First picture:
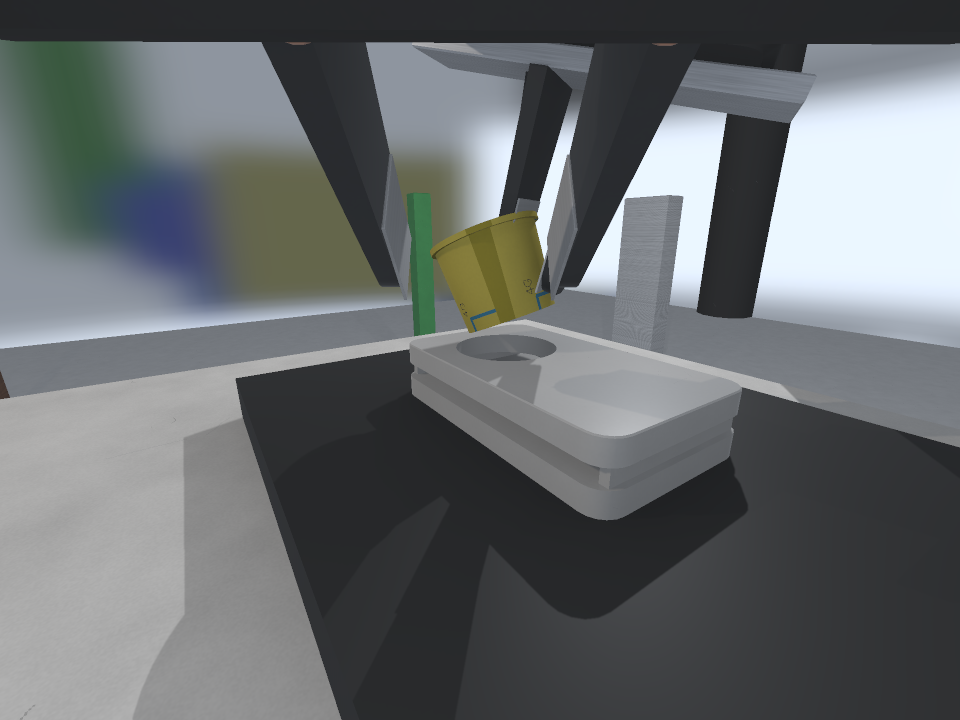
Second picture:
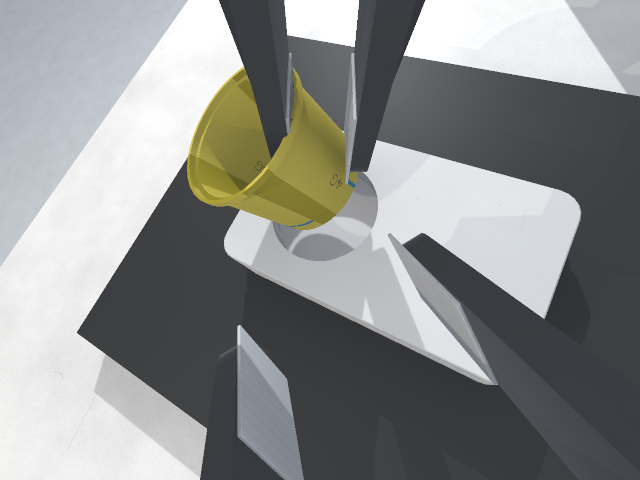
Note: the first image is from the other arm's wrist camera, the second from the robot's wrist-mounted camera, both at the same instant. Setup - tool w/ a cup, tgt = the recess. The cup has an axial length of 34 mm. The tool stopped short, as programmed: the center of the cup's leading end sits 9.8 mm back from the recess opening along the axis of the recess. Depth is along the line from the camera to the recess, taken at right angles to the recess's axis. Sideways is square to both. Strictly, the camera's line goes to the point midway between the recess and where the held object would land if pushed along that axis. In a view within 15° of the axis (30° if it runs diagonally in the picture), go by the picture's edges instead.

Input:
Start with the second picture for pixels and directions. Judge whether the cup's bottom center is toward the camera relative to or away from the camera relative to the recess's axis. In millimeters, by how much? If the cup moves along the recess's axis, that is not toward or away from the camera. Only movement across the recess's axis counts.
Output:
Away, 5.6 mm
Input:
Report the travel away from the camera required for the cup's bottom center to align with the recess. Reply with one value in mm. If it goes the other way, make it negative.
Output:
-5.6
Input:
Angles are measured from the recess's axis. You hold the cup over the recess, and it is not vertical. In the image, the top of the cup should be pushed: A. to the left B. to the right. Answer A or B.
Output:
B
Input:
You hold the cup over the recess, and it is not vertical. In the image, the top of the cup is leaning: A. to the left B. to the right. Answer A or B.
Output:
A
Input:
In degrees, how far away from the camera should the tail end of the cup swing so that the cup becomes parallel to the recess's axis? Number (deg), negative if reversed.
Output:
-10
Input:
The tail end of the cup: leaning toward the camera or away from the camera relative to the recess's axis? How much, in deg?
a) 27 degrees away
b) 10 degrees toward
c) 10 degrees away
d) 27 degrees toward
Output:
c
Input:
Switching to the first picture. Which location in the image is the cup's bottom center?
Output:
[511, 318]
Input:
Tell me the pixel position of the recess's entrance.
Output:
[506, 346]
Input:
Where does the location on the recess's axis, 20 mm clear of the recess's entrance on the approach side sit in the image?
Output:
[506, 294]
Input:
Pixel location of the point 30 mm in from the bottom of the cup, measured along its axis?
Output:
[486, 243]
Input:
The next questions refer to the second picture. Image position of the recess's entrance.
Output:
[323, 208]
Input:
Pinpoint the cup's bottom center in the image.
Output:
[314, 180]
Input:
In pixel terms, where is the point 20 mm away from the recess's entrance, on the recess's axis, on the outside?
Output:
[306, 181]
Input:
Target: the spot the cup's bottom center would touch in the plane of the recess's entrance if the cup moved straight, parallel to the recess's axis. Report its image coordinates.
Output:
[321, 193]
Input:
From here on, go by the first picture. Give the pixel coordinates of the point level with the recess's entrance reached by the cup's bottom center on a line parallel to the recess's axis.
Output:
[511, 342]
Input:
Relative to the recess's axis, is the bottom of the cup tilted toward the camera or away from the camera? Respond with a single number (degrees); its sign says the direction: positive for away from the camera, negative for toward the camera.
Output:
-9
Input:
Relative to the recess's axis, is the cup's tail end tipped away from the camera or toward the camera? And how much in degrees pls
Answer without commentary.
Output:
Away, 9 degrees
